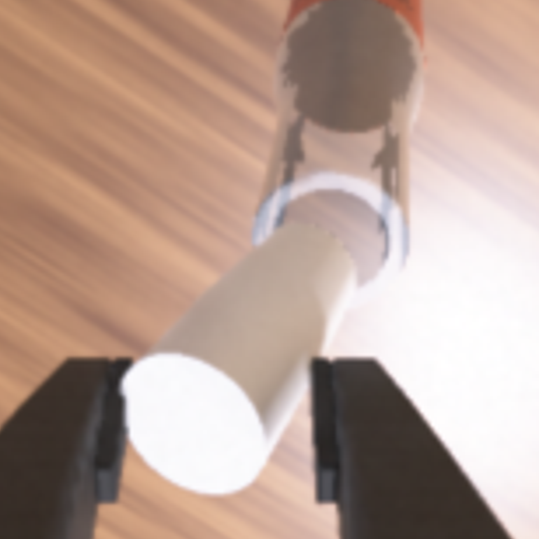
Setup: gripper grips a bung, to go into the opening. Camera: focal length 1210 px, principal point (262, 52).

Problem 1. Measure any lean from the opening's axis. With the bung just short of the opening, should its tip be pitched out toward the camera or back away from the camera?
Back away from the camera

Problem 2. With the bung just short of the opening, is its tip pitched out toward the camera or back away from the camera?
Out toward the camera

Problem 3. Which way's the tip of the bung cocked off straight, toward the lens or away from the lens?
Toward

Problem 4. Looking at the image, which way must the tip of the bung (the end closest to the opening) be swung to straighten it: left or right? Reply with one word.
left

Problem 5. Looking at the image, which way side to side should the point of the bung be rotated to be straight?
Left

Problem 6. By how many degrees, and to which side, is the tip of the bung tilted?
17° to the right

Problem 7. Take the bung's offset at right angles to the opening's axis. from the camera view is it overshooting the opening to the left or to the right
to the left

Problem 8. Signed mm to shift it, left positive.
-2.4 mm

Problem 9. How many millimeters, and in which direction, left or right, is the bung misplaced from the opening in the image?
2.4 mm, left

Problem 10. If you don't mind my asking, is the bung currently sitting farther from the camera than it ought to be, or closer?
closer

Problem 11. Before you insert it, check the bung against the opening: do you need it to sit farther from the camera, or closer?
Farther
